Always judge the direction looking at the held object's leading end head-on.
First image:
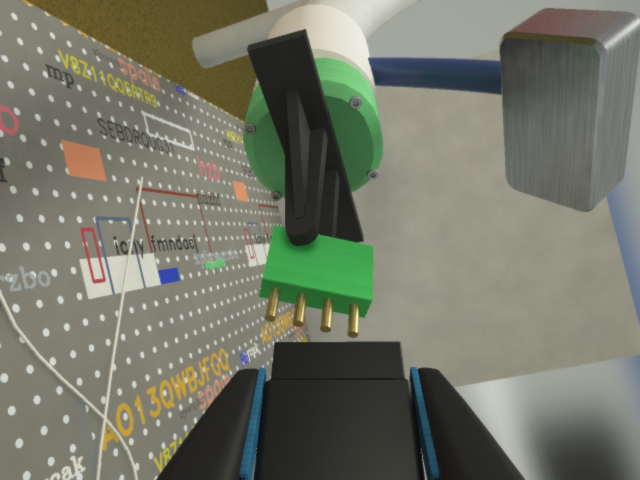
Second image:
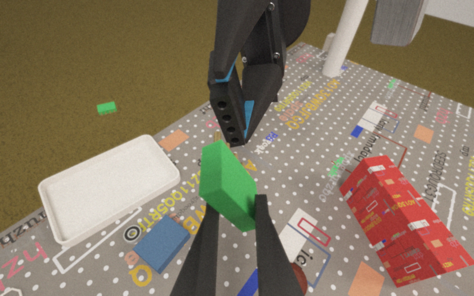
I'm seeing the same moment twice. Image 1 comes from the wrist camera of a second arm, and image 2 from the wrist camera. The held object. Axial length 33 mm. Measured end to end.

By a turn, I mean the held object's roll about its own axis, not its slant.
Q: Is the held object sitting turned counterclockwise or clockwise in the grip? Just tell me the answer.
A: Clockwise
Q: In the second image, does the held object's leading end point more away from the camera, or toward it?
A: Away
